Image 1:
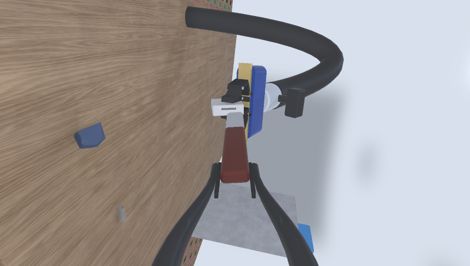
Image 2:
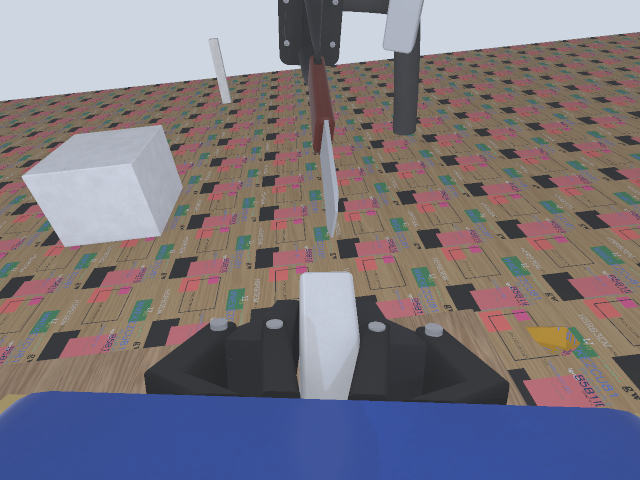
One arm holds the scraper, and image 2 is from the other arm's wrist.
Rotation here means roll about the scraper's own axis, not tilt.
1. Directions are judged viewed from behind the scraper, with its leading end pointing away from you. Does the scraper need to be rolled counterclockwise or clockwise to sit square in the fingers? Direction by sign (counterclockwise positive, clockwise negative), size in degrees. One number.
-3.4
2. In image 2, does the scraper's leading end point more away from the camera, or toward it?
Toward
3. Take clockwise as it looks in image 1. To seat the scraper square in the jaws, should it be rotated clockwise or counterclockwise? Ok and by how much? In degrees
3.4 deg clockwise
